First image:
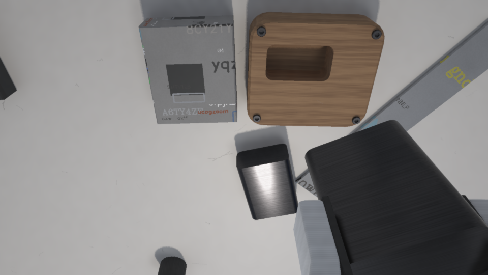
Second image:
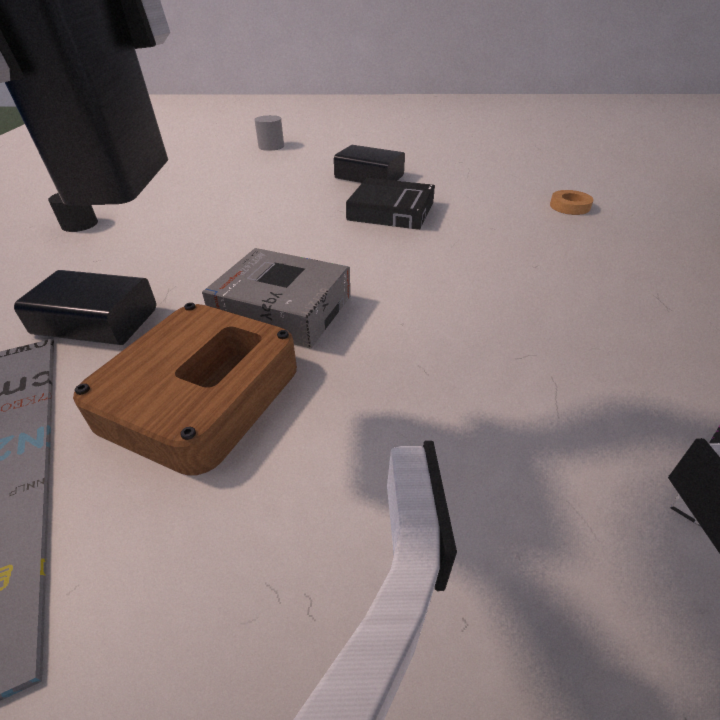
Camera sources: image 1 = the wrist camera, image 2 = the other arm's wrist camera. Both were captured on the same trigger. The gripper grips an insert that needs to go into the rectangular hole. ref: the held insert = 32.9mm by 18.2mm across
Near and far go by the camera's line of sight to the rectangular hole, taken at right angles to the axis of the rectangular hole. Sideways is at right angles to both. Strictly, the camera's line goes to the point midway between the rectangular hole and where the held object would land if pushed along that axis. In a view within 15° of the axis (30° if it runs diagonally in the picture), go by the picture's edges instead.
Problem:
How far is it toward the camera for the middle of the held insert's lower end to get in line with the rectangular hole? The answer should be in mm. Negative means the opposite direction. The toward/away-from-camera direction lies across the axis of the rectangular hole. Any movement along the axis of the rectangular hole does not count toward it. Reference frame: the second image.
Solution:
-0.8
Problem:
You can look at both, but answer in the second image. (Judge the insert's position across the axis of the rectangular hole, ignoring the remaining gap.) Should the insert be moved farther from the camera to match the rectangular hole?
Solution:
Yes
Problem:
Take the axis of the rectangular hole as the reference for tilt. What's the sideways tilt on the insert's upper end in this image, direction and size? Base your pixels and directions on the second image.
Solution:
Left, 2°
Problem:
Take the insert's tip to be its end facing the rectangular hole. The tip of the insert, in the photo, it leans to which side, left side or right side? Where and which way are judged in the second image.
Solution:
right
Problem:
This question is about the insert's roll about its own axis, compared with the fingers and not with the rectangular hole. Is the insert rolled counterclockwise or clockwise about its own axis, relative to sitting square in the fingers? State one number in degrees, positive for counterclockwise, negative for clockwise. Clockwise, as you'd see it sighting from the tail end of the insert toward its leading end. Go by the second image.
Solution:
25
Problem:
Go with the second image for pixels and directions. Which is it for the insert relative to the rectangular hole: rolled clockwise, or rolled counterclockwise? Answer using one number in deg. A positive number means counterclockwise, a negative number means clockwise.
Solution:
25
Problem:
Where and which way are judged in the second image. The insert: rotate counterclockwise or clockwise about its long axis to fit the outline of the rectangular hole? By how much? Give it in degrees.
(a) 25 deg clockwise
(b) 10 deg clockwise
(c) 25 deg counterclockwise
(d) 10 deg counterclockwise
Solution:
a
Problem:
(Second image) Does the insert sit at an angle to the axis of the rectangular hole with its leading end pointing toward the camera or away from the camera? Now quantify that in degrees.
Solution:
Away, 1 deg
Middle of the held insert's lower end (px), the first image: [355, 155]
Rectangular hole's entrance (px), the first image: [299, 63]
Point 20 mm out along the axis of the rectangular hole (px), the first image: [305, 79]
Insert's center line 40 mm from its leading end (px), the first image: [407, 250]
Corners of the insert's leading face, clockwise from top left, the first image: [301, 152], [398, 116], [407, 158], [317, 188]
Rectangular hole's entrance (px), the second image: [220, 354]
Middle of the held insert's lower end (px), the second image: [120, 178]
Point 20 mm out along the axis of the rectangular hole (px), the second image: [208, 311]
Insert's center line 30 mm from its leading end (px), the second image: [69, 46]
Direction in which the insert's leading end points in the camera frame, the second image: [0.03, 0.73, 0.68]
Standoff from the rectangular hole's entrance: 68.5 mm
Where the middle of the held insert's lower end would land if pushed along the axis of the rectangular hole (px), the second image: [185, 365]
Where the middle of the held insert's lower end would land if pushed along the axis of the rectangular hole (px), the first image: [317, 78]
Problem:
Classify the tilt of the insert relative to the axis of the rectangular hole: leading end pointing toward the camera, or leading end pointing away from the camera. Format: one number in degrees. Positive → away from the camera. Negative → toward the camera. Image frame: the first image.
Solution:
-1
